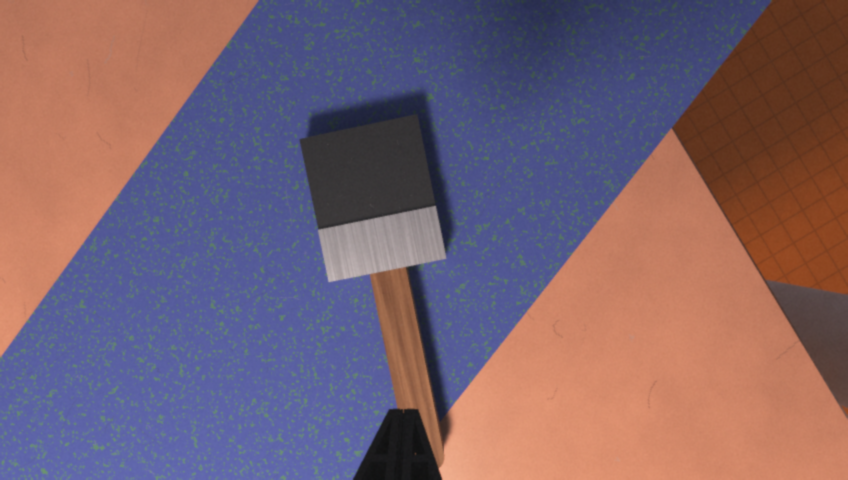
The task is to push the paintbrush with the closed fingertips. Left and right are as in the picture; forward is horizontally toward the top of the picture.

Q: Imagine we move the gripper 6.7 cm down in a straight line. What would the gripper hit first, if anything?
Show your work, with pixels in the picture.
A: Path of the gripper's tip: (404, 425) to (415, 359)
Height above the table: 11.1 cm to 4.4 cm
Nothing is in the way.
Answer: Nothing
